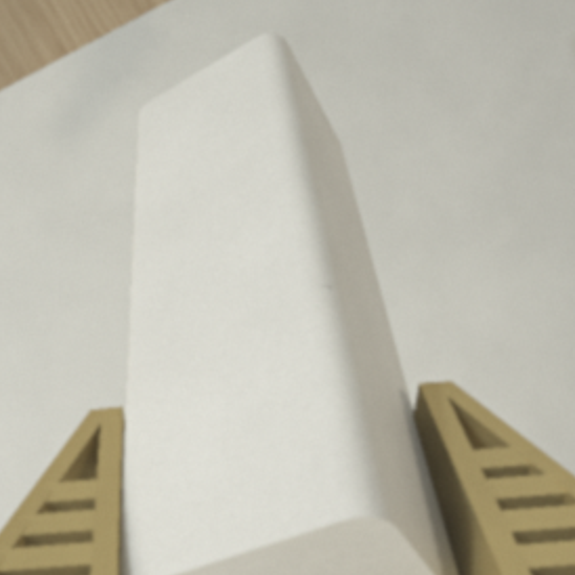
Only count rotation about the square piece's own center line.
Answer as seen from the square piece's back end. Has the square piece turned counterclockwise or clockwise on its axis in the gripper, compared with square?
Counterclockwise
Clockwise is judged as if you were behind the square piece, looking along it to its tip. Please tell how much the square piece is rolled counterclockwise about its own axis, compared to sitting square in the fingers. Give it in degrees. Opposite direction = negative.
28.1
